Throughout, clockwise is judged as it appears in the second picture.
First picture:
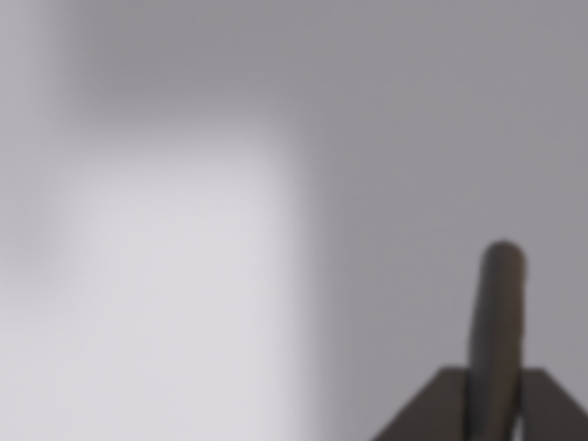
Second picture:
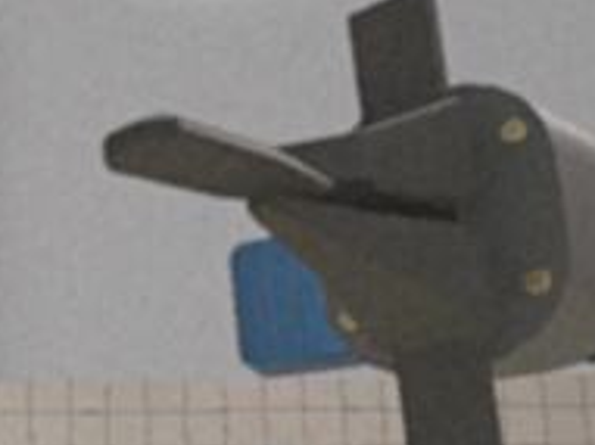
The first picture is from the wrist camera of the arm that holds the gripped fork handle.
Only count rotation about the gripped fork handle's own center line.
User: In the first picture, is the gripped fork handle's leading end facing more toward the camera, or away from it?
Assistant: away
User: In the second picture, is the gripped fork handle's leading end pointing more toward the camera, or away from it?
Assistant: toward
